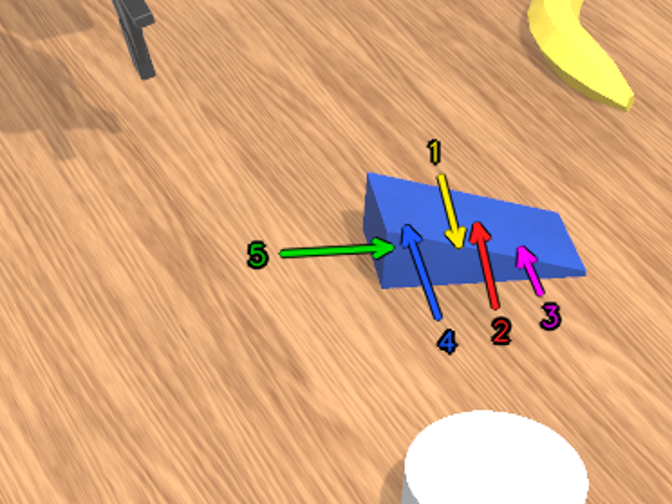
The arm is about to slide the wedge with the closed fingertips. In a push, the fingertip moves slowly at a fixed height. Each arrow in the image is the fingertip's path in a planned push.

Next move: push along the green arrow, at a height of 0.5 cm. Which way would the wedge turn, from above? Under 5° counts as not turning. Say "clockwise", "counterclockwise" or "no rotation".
no rotation

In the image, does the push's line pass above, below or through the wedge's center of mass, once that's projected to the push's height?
Through it

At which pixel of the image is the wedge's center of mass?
(447, 234)

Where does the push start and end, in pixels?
From (282, 253) to (389, 247)
